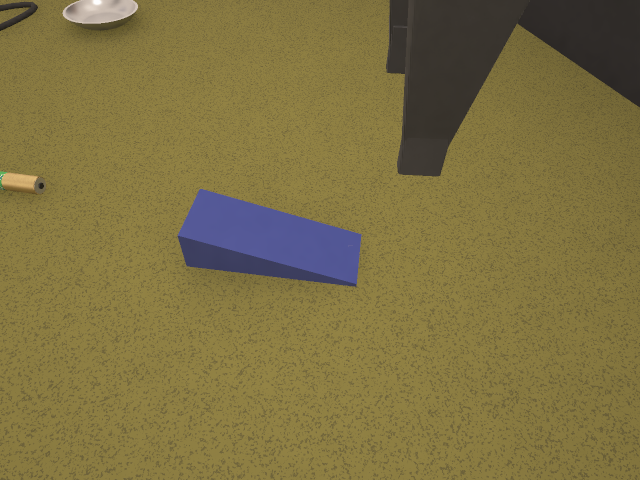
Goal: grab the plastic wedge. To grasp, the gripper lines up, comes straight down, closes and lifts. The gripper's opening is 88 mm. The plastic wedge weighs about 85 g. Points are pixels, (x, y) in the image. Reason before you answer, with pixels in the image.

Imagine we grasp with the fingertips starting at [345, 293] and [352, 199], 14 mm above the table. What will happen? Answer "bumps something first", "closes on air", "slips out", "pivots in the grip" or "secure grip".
Way in: clear.
Between the pads: nothing. They close 7 mm short of it.
Answer: closes on air
